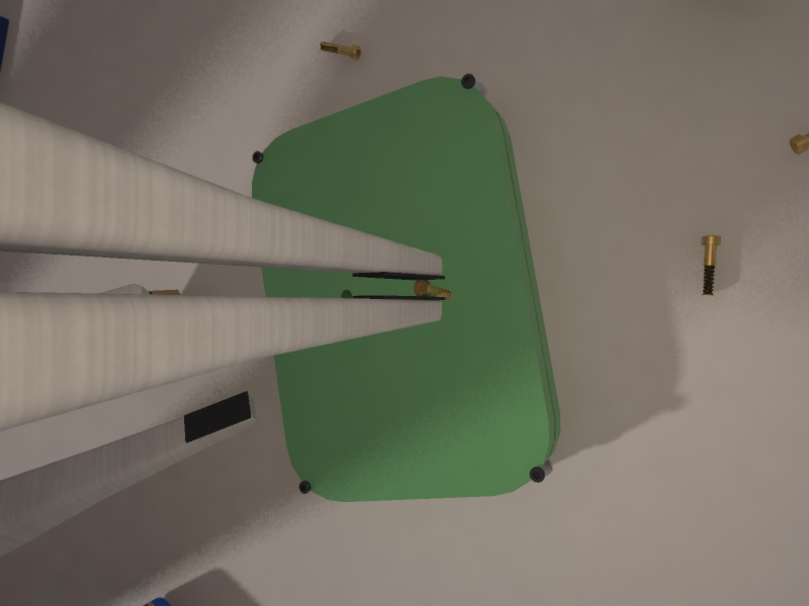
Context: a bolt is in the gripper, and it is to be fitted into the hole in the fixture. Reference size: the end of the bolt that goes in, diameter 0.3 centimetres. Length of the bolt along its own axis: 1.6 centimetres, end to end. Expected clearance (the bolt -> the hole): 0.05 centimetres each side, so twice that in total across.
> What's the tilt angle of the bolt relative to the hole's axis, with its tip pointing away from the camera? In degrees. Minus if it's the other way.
-4.5

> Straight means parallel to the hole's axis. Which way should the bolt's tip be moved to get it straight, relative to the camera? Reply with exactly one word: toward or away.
away

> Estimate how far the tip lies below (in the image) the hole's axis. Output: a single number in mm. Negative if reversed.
-1.5

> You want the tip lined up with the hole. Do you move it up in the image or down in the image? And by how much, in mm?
Down, 1.5 mm

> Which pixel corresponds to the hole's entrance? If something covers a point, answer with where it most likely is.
[346, 295]

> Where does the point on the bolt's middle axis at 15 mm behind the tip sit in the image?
[422, 288]

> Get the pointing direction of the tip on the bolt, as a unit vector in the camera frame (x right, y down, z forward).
[0.49, 0.11, 0.86]

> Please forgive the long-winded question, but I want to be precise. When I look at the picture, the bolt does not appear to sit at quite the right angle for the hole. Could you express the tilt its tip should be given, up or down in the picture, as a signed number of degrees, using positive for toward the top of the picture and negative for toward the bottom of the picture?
+5.7°

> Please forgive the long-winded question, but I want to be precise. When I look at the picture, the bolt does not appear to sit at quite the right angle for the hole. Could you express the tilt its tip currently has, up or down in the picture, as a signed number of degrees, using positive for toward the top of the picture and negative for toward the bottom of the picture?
-5.7°

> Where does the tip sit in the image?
[447, 295]

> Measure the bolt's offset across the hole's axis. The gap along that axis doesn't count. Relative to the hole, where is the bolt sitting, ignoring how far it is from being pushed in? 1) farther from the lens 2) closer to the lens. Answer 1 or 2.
2

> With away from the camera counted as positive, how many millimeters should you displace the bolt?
37.9 mm

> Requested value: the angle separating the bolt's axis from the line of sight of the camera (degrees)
26.2 deg
